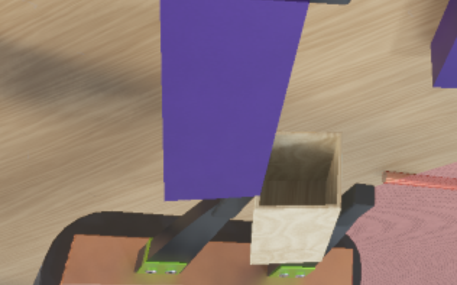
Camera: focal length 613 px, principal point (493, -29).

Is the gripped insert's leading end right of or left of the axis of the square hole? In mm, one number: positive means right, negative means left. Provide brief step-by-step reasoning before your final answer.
Tip at (216, 157), square hole at (301, 168)
Gap along the axis ≈ 27.8 mm
Pushed straight in, it lands at (218, 189)
Its miss has a component of 81.3 px left
Scale that way ≈ 2.99 px/mm
Offset = 81.3 / 2.99 = 27.2 mm
=> -27.2
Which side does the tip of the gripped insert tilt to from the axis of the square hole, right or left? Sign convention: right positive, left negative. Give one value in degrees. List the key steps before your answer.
Tip at (216, 157)
50 mm back along its center line: (226, 74)
If it were straight, that would be at (213, 77)
The difference has a component of 13.0 px right
At about 4.26 px/mm, that's 13.0 / 4.26 = 3.1 mm
Its back end leans asin(3.1 / 50) = 4° that way, so its tip points left
=> -4
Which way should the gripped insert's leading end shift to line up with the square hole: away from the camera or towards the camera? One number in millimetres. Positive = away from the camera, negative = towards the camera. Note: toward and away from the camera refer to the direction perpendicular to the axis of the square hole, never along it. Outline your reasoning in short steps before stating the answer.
Tip at (216, 157), square hole at (301, 168)
Gap along the axis ≈ 27.8 mm
Pushed straight in, it lands at (218, 189)
Its miss has a component of 18.7 px towards the camera
Scale that way ≈ 2.78 px/mm
Offset = 18.7 / 2.78 = 6.7 mm
=> 6.7
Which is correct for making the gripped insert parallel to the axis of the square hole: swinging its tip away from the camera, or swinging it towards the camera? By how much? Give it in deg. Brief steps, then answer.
If it were straight, the gripped insert would be seen about 23° from end-on
It's seen about 24° from end-on
Its back end leans 24 - 23 = 1° away from the camera, so its tip points towards the camera
=> Away, 1°
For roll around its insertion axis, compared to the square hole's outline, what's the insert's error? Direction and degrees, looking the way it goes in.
Counterclockwise 4°
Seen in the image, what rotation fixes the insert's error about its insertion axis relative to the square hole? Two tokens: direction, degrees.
clockwise 4
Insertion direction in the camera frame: [-0.31, 0.62, 0.72]
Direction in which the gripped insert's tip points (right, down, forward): [-0.36, 0.63, 0.69]
